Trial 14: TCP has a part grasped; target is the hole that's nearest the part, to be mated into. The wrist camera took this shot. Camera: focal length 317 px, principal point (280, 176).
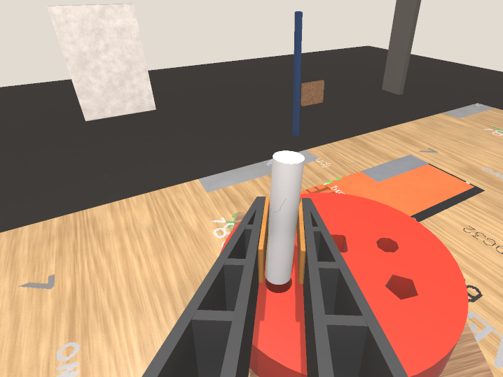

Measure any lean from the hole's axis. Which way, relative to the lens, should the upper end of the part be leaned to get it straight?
Toward the lens
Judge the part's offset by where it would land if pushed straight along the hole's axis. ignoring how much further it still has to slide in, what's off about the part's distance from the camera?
it's too far
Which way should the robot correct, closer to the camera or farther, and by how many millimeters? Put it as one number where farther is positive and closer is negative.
-4 mm
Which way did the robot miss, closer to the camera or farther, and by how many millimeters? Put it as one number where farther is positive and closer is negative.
+4 mm
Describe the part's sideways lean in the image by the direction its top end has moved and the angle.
Right, 4°
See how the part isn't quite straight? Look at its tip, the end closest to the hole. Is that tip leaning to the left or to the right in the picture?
Left
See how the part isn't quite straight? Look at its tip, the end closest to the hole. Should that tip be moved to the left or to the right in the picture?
Right
